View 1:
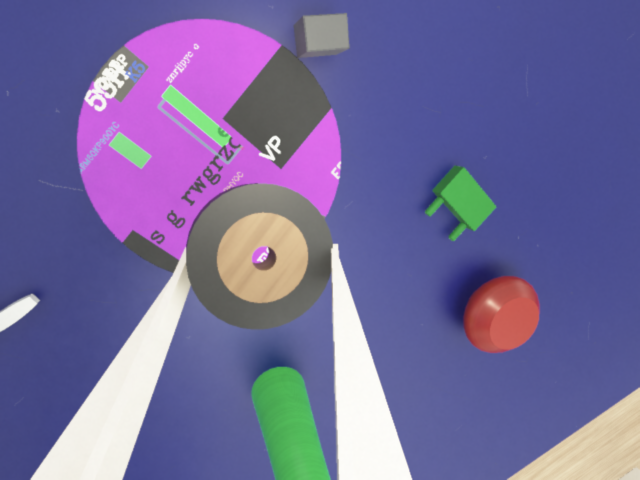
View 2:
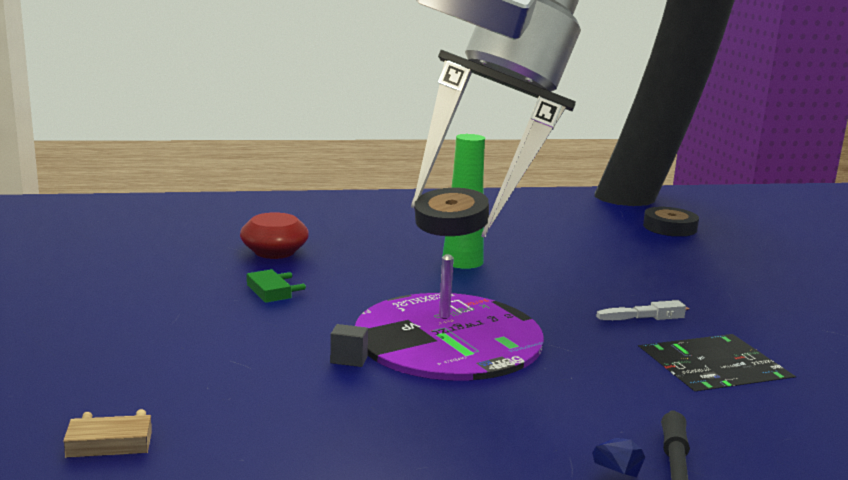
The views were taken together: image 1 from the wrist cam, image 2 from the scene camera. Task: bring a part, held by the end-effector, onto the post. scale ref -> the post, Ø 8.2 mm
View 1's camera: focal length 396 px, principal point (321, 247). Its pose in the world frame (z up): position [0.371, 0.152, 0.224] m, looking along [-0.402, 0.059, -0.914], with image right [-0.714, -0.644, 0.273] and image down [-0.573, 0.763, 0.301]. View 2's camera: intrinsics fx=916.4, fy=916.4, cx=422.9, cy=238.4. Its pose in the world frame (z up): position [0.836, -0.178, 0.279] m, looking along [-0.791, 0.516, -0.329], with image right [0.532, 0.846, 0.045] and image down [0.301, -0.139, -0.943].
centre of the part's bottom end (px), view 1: (257, 251)
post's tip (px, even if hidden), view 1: (247, 214)
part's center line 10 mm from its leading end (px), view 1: (261, 256)
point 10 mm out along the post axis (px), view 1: (250, 220)
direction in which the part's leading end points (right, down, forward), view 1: [-0.32, -0.16, 0.93]
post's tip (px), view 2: (448, 255)
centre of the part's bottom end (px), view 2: (452, 220)
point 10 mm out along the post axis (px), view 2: (448, 242)
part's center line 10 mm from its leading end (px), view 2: (451, 207)
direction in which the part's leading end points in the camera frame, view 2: [0.05, 0.90, 0.44]
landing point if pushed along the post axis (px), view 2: (450, 251)
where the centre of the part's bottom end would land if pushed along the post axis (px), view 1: (250, 235)
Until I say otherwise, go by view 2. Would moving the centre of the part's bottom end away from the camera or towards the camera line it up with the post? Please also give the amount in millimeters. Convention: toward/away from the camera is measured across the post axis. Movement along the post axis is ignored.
towards, 9 mm
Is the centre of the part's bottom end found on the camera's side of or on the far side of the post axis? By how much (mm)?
far side, 9 mm
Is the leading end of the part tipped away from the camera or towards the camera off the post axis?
away
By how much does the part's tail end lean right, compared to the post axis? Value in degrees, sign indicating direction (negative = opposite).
-5
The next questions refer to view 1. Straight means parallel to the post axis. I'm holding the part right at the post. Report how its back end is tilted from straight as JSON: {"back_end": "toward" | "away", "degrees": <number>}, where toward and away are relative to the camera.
{"back_end": "toward", "degrees": 7}
